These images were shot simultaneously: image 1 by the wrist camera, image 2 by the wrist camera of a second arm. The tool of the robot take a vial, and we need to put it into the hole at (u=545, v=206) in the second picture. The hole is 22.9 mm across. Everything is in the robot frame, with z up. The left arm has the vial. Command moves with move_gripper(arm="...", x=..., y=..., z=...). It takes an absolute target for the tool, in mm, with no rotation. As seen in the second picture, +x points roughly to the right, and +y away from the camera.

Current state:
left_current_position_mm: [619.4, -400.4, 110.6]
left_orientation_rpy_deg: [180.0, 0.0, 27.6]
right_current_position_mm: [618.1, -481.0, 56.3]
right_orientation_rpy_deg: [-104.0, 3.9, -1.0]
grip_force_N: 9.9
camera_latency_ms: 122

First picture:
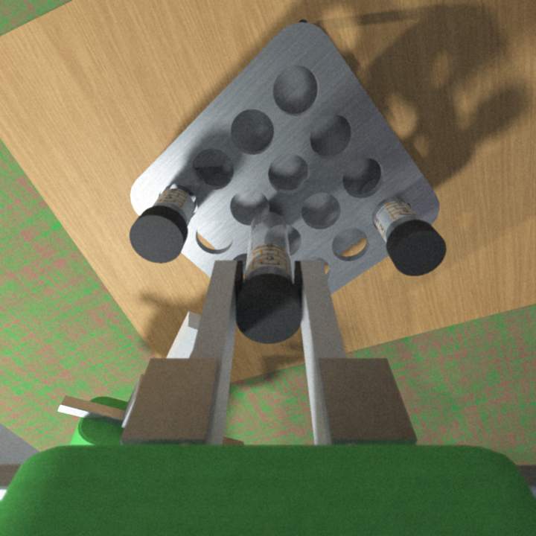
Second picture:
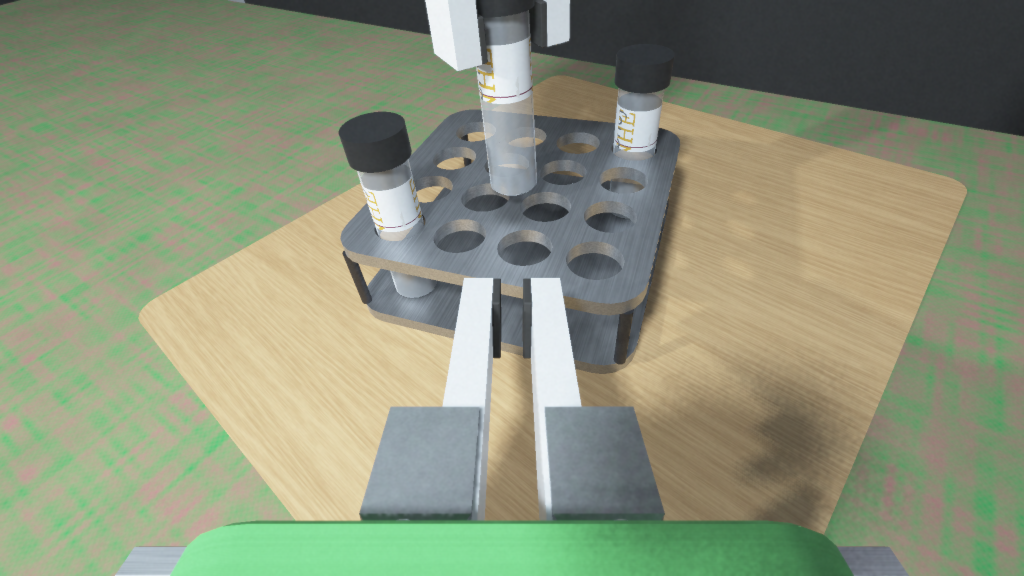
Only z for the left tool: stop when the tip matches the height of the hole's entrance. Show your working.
Now at [619.4, -400.4, 110.6]
Move by [0.0, 0.0, -8.2]
x: 619.4 + 0.0 = 619.4
y: -400.4 + 0.0 = -400.4
z: 110.6 - 8.2 = 102.4
=> move_gripper(arm="left", x=619.4, y=-400.4, z=102.4)
